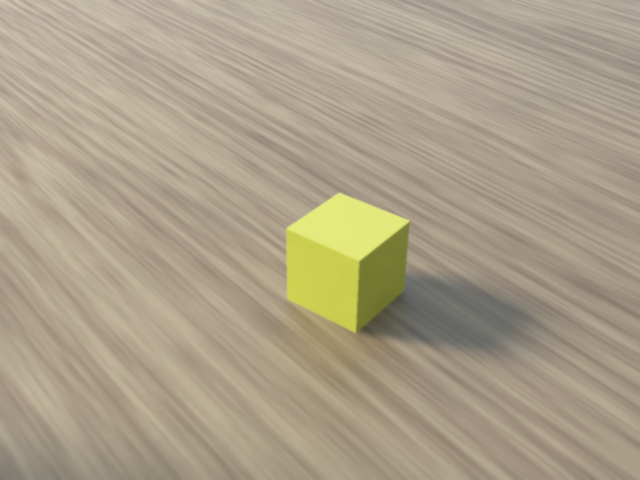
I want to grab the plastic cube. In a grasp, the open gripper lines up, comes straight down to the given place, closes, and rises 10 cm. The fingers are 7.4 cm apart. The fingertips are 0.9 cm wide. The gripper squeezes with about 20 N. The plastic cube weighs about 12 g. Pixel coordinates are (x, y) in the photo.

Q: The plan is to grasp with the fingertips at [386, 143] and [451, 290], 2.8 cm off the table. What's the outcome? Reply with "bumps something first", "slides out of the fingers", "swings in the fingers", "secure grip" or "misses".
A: misses
